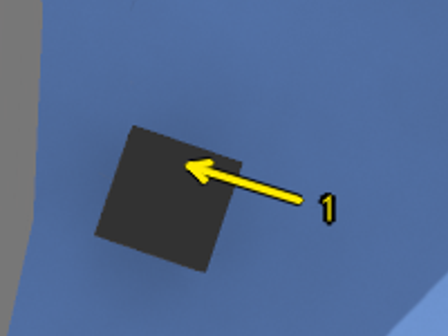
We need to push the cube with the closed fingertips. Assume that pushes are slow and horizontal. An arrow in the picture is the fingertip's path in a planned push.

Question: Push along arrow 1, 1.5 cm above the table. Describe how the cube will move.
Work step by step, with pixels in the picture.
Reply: The push goes from [299, 200] to [190, 165].
In the picture, it goes mostly left.
The center of mass is at [165, 200].
The push's line passes above the center of mass.
Pushing left, above the center of mass, turns it counterclockwise.
Answer: It slides, and turns counterclockwise by about 50° (seen from above).
